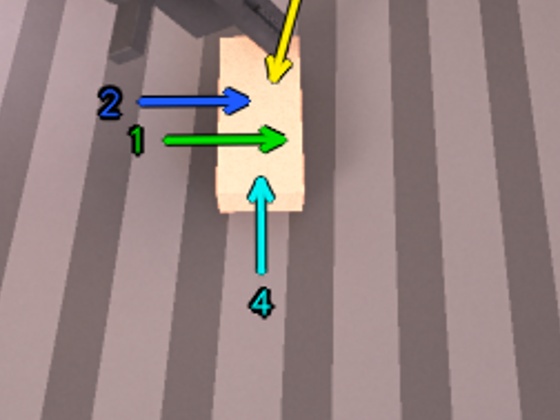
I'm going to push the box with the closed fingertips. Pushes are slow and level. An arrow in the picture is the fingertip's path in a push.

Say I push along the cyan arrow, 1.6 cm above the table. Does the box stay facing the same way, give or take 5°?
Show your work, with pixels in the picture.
The push goes from (261, 271) to (260, 180).
In the picture, it goes mostly up.
The center of mass is at (260, 122). Projected to the push's height, it's at (260, 116).
The push's line passes through the center of mass.
Pushing up, through the center of mass, slides it with almost no turn.
Answer: Yes
